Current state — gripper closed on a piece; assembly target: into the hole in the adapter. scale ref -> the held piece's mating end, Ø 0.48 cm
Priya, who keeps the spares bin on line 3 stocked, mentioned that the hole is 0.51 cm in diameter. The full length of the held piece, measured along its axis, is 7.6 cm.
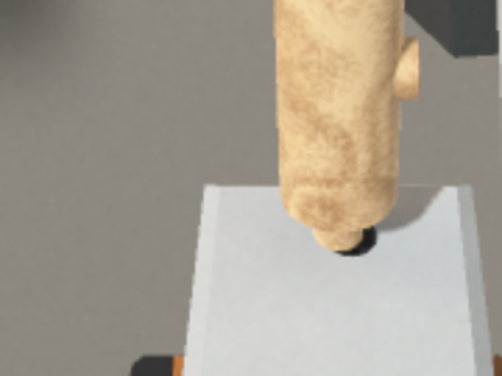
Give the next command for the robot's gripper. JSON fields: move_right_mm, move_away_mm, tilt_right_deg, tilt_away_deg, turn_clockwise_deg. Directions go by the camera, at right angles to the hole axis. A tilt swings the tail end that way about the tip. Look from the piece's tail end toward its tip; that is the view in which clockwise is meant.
{"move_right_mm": 1.2, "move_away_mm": 0.1, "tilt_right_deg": 0, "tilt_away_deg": -6, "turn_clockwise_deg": 0}
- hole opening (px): (351, 236)
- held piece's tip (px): (338, 234)
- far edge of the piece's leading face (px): (338, 218)
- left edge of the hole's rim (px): (325, 236)
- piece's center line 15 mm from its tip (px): (338, 110)
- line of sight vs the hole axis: 41.4 deg
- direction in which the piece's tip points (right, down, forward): [0.00, 0.85, 0.53]
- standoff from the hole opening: 0.3 mm
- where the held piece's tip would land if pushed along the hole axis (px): (338, 236)
